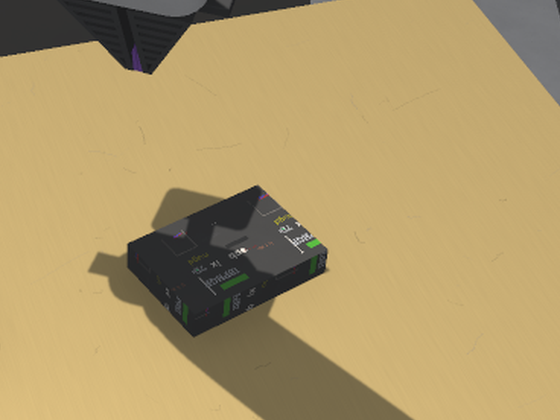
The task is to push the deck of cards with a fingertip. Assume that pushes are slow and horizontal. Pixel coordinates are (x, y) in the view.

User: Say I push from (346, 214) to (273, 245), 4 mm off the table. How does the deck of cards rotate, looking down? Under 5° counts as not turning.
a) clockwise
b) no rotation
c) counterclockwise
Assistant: b
